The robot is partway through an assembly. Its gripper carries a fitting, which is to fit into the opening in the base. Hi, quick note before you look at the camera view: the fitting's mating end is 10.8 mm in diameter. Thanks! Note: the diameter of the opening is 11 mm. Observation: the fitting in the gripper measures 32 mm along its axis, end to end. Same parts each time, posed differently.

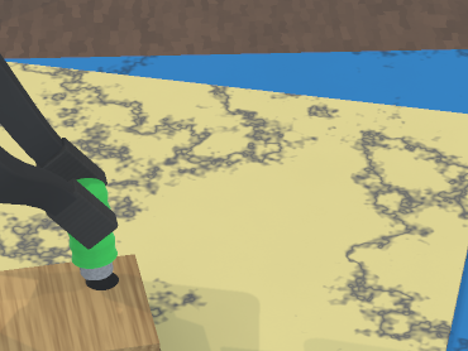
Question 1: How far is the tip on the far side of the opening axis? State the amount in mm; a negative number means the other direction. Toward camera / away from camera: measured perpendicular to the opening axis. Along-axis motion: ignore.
0.8
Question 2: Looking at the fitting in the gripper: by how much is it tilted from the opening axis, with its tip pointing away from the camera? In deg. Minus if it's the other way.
-4

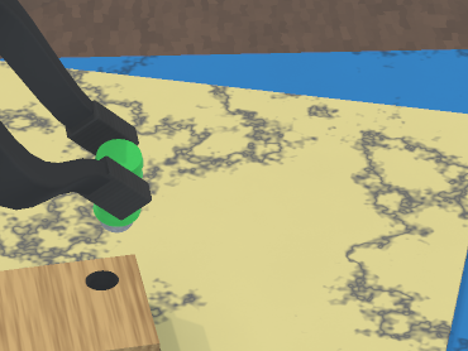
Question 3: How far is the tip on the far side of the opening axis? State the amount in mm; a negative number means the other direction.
-4.5
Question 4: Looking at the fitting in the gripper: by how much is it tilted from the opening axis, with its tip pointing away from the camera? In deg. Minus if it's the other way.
17

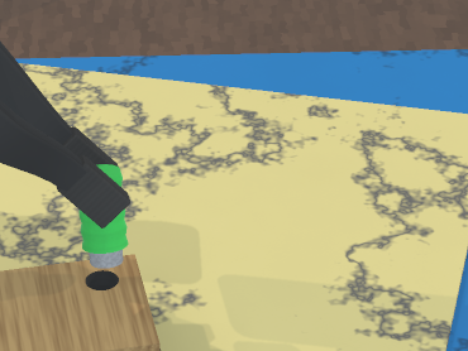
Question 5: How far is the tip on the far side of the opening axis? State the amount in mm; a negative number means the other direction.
0.2
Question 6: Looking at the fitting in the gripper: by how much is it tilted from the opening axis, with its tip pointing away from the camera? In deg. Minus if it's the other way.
-14

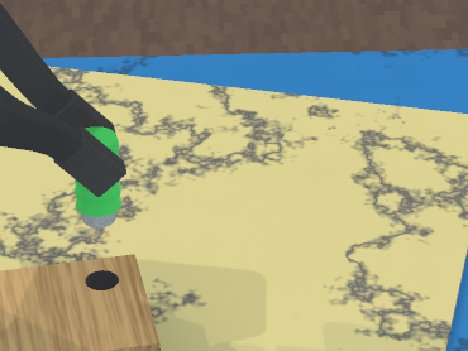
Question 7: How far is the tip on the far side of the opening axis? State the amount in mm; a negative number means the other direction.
11.1
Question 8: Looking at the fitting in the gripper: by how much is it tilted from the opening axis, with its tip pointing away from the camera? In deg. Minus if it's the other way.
0

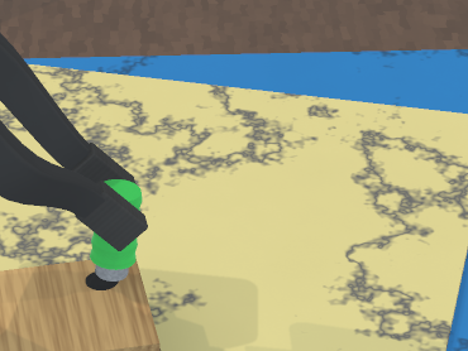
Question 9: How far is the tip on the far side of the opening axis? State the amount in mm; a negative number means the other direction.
0.4
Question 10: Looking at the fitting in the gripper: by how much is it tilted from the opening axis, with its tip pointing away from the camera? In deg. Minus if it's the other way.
-3

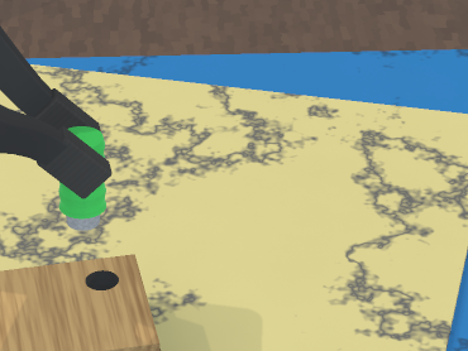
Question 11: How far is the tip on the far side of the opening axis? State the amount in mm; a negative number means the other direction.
-0.3
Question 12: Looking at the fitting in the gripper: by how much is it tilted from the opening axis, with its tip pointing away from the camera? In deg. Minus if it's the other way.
-1
